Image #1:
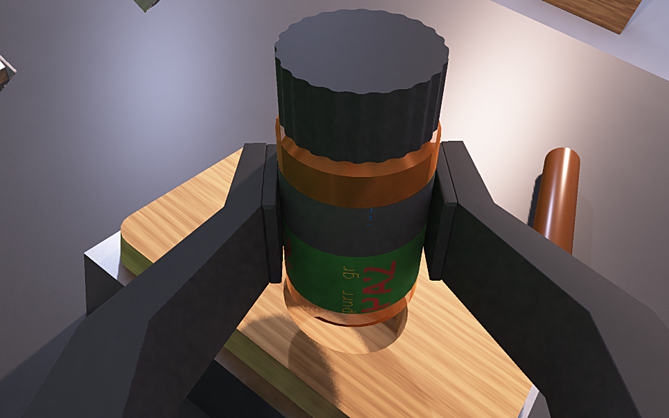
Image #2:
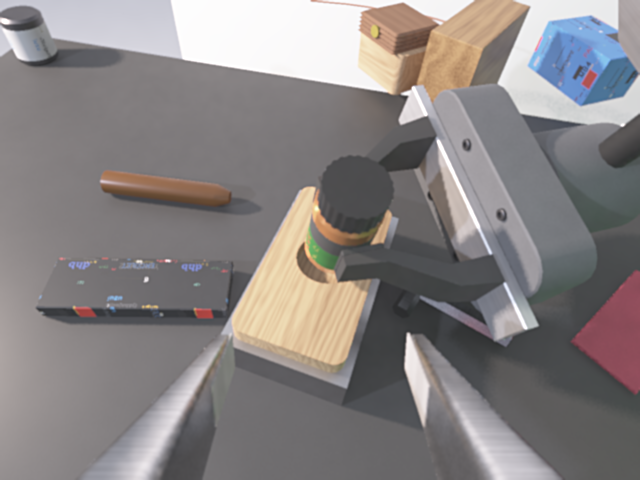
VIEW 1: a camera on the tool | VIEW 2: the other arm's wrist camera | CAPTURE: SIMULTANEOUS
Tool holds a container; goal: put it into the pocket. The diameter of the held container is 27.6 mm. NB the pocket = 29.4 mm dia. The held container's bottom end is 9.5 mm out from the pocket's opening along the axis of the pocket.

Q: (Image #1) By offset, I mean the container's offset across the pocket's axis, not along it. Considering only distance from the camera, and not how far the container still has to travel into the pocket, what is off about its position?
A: It is too close to the camera
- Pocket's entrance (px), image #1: (346, 297)
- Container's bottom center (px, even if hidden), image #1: (351, 279)
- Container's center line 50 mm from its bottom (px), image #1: (360, 70)
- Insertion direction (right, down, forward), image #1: [-0.26, 0.70, 0.67]
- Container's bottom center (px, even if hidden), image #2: (334, 248)
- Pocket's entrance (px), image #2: (326, 258)
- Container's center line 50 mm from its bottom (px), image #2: (355, 192)
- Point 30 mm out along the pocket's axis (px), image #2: (331, 216)
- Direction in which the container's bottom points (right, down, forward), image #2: [-0.12, 0.42, 0.90]
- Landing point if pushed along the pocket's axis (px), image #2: (332, 260)
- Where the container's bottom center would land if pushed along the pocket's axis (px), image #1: (339, 305)
